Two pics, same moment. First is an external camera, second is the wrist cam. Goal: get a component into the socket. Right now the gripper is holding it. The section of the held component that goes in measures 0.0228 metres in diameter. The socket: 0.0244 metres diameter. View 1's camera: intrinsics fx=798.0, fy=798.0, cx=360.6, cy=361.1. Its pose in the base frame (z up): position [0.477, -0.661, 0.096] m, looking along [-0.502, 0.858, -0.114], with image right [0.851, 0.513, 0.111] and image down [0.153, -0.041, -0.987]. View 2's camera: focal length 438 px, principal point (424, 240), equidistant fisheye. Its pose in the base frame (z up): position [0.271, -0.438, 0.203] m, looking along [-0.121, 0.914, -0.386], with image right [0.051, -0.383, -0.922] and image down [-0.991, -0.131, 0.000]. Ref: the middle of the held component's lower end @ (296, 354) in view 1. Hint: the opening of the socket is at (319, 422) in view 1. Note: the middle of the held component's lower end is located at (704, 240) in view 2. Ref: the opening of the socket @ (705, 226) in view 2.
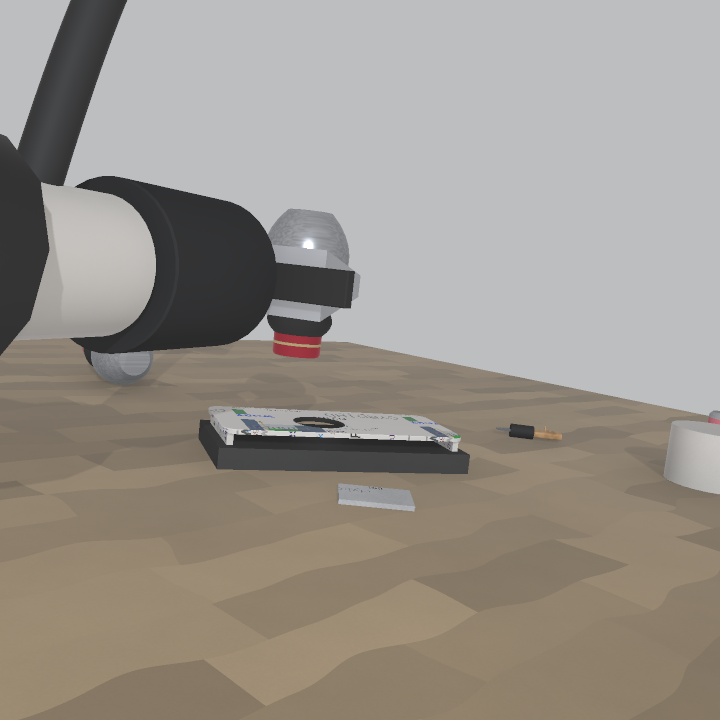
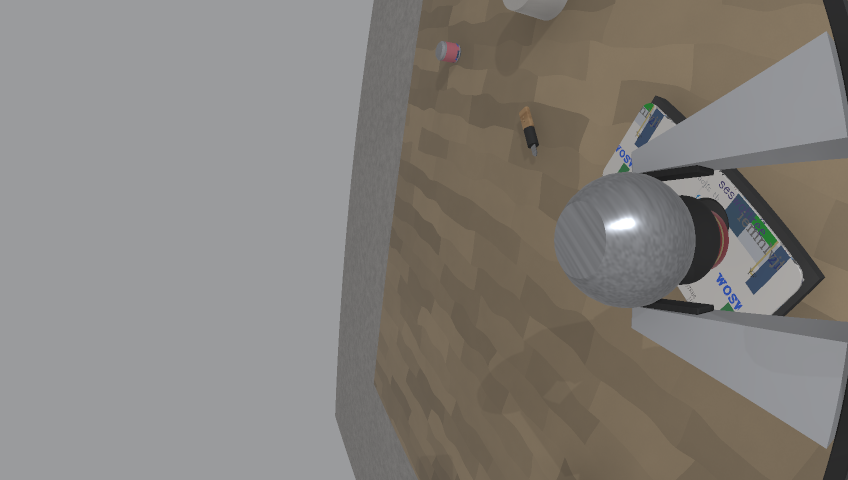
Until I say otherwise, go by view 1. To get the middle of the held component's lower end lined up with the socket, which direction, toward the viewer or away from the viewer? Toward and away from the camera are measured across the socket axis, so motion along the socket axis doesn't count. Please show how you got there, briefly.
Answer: View 1: tip at (296, 354), socket at (319, 422)
View 2: tip at (704, 240), socket at (705, 226)
Let g be the gap along the axis, d the offset away from view 1's camera, and s the offset to the right in view 1
s ≈ -14.6 mm
In view 1 it looks 30.9 mm out along the axis: 0.98 g + 0.19 d = 30.9
In view 2 it looks -0.1 mm out along the axis: 0.51 g + 0.75 d + 0.43 s = -0.1
Solving: g = 34.5 mm, d = -15.2 mm
Answer: Away
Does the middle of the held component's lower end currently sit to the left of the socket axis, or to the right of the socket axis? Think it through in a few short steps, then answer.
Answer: Tip at (296, 354), socket at (319, 422)
Gap along the axis ≈ 34.5 mm
Pushed straight in, it lands at (288, 425)
Its miss has a component of 29.8 px to the left
Scale that way ≈ 2.03 px/mm
Offset = 29.8 / 2.03 = 14.7 mm
Answer: Left
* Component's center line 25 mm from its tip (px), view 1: (301, 302)
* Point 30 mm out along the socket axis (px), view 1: (325, 363)
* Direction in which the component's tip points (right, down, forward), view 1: [-0.11, 0.99, 0.11]
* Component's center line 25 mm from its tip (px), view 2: (668, 240)
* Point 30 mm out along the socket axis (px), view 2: (669, 224)
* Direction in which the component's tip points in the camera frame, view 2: [0.92, 0.00, 0.39]
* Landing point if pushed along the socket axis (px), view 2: (742, 240)
